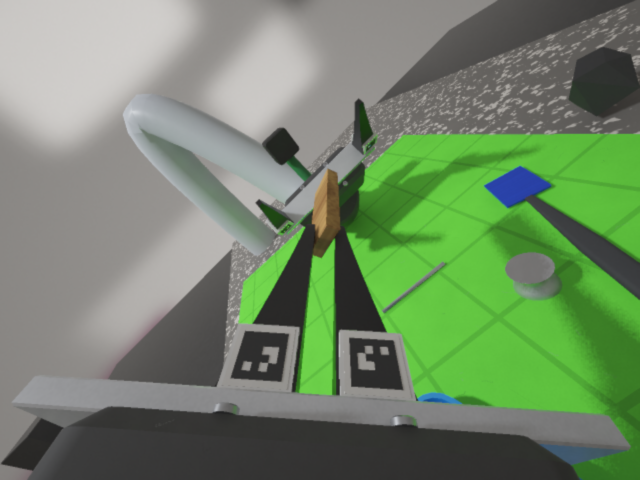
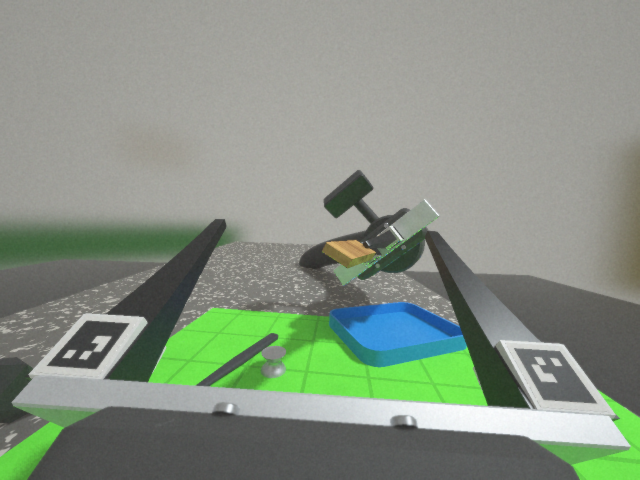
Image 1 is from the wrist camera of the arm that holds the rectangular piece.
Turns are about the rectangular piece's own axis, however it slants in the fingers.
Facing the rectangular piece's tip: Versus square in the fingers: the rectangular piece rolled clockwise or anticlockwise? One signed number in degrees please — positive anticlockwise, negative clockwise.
+22.5
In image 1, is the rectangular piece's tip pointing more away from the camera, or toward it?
Away
